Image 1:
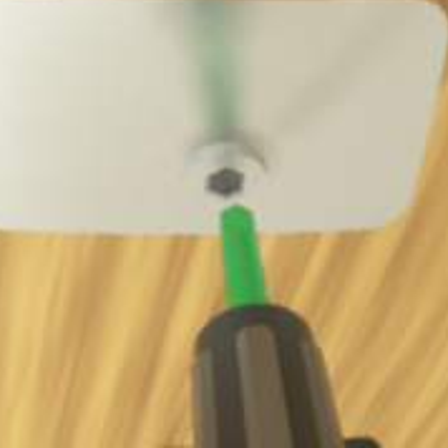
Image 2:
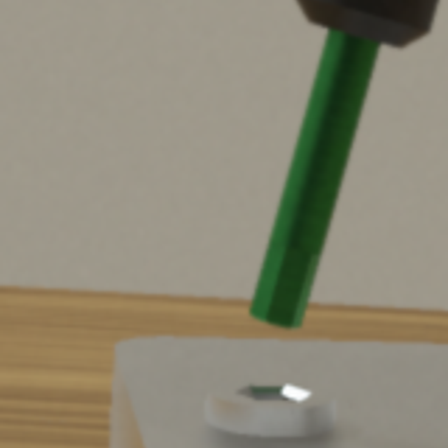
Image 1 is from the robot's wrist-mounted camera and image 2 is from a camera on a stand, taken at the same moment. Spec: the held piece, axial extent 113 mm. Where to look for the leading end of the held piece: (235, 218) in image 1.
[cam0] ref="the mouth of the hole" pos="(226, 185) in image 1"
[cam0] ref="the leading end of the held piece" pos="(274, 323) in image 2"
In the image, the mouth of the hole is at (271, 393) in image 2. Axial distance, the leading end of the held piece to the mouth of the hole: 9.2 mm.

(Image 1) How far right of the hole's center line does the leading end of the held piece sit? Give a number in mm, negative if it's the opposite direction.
+1.0

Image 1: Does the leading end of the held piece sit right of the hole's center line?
yes

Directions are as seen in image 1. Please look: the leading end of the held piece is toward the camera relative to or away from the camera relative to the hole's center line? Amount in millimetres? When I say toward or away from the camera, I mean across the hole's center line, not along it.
away, 0.4 mm

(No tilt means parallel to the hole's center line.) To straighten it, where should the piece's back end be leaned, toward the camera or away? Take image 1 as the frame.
It should be leaned away from the camera.

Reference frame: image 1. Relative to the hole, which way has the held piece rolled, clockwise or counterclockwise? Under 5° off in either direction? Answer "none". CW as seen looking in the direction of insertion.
none
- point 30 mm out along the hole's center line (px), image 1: (239, 298)
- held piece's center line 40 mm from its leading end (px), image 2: (359, 20)
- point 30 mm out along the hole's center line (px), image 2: (283, 158)
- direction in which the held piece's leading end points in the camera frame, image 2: [-0.27, 0.96, -0.06]
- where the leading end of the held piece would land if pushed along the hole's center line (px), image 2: (270, 395)
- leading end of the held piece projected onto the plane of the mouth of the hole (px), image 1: (231, 186)

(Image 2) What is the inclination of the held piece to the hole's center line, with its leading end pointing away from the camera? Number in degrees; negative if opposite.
-4

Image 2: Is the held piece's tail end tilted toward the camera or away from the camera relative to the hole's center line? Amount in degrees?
away, 4°
